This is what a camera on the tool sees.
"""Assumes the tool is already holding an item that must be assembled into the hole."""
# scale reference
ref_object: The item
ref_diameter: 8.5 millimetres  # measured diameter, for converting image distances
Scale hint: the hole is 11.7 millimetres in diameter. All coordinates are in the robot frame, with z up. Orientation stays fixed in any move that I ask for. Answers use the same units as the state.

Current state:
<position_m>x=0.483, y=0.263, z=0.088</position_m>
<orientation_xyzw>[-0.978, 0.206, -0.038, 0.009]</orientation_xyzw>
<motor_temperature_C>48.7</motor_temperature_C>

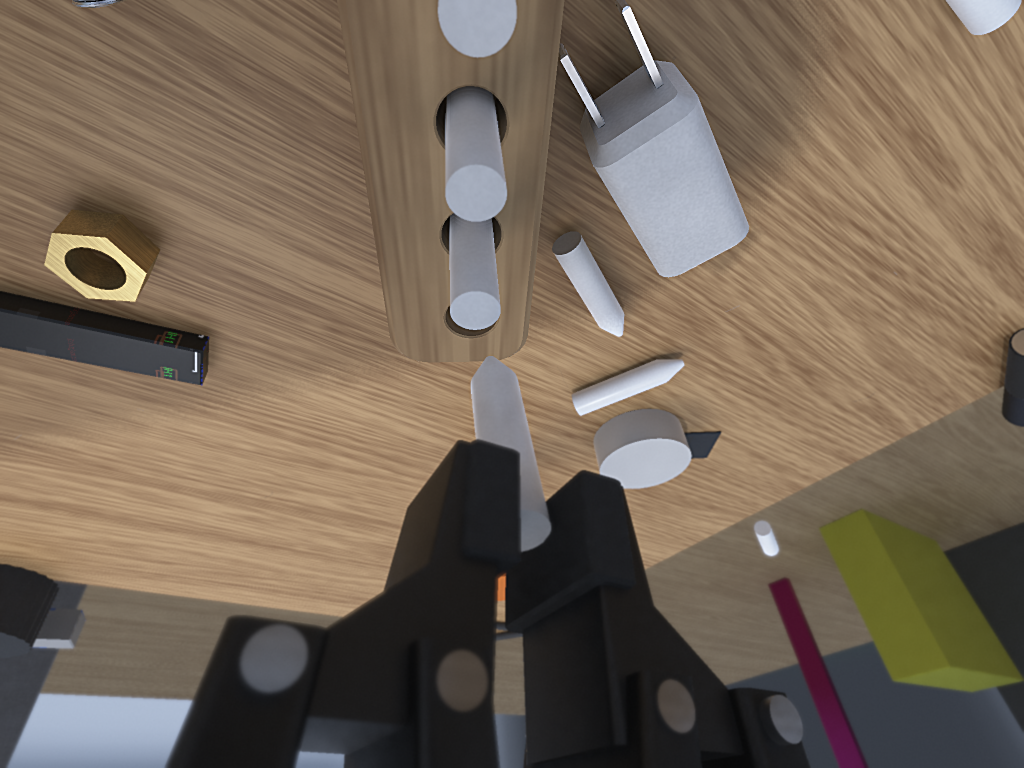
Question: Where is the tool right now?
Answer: x=0.483, y=0.263, z=0.088
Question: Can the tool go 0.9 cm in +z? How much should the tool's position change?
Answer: x=0.000, y=0.000, z=0.009
